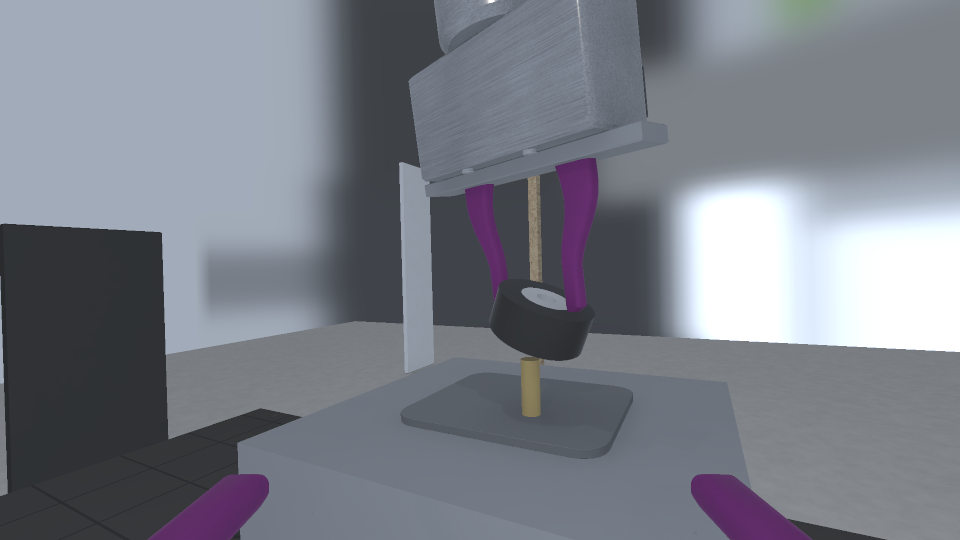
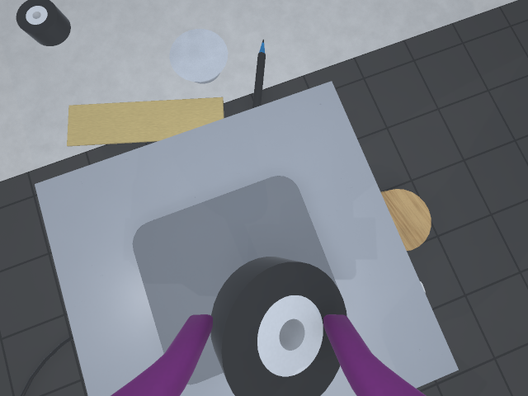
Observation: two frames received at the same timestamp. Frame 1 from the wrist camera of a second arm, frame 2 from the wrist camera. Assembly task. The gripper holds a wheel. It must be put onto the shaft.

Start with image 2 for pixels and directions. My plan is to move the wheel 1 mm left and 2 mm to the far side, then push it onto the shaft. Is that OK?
No. Tilt the wheel's tail end 23 degrees left, pivoting on its leading end. Then make that move, and push it straight on.
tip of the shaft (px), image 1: [530, 359]
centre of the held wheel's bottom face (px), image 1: [534, 335]
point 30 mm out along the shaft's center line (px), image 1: [528, 286]
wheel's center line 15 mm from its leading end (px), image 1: [545, 302]
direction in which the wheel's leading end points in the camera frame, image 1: [-0.24, 0.92, 0.29]
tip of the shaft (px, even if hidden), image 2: [265, 311]
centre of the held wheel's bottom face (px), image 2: [268, 314]
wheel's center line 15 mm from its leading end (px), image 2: [288, 331]
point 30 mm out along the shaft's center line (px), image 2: [264, 352]
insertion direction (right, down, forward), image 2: [-0.01, 0.13, 0.99]
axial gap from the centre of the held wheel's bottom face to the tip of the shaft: 10 mm
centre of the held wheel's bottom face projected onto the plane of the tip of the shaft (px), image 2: [267, 305]
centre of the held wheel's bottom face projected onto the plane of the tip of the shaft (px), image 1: [535, 358]
